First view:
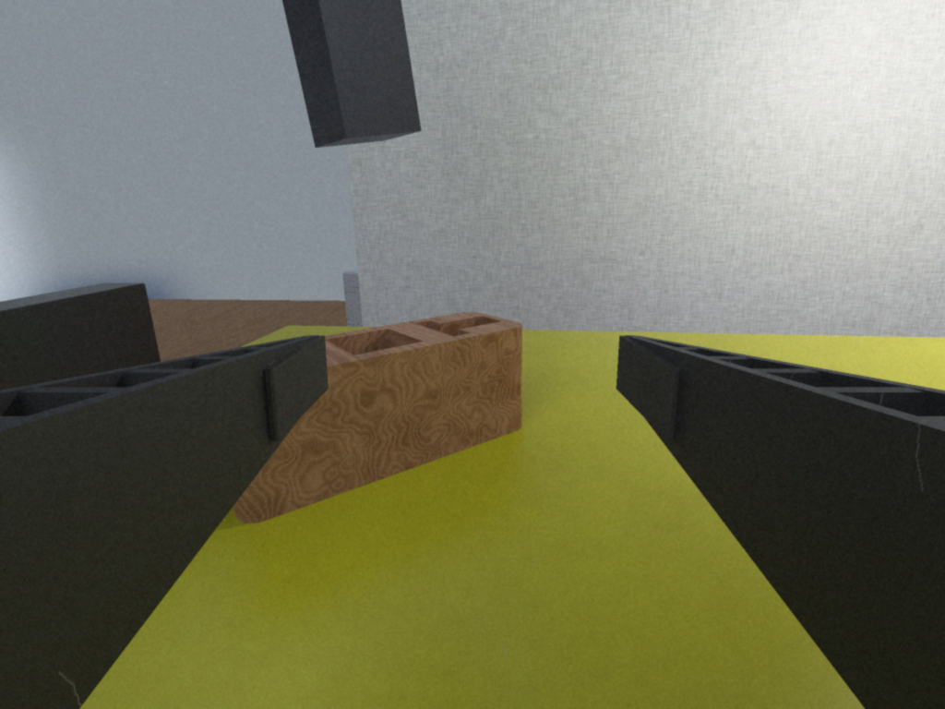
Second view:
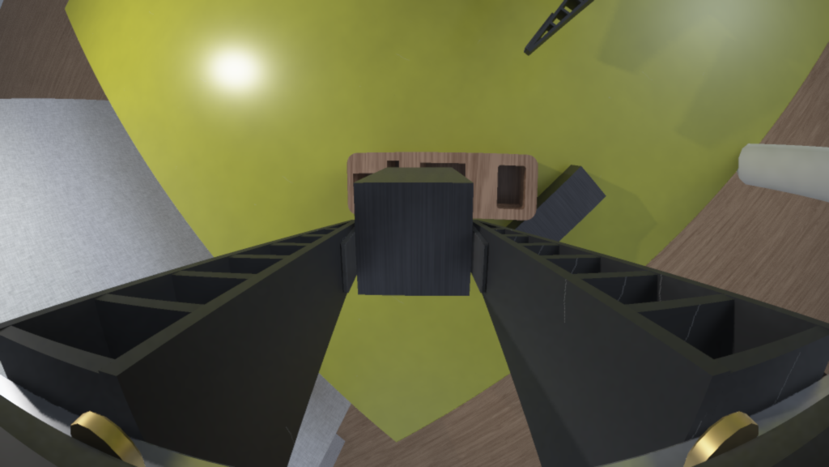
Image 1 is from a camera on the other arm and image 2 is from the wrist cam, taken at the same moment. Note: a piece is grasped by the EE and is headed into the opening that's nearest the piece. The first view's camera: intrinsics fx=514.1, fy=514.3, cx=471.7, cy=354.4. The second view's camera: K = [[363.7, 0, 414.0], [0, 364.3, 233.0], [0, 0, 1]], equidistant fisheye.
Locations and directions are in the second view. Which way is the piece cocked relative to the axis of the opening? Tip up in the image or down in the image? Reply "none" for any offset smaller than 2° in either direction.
none
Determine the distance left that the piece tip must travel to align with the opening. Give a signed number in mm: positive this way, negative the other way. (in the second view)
-5.1
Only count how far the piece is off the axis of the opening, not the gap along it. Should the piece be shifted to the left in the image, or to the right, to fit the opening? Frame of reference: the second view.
It should be shifted to the right.
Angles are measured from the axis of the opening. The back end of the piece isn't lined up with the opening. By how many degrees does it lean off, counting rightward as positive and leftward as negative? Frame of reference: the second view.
+7°
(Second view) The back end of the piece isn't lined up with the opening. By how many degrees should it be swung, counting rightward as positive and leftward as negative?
-7°
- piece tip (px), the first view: [367, 139]
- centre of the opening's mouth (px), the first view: [373, 340]
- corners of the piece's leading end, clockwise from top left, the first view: [315, 147], [346, 138], [421, 131], [384, 140]
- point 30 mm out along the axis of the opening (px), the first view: [368, 280]
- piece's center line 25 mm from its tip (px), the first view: [355, 77]
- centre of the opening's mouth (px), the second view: [442, 185]
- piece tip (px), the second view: [419, 199]
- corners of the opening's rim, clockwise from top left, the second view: [420, 162], [465, 163], [464, 208], [420, 207]
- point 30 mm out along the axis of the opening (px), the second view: [439, 189]
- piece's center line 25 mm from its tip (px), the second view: [418, 206]
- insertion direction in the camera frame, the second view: [0.16, -0.21, 0.96]
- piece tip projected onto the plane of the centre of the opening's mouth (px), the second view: [436, 185]
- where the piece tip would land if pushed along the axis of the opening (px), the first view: [382, 338]
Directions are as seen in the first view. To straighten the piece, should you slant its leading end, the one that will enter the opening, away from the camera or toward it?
toward
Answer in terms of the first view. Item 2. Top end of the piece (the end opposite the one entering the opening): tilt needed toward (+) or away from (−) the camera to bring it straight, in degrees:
-3°
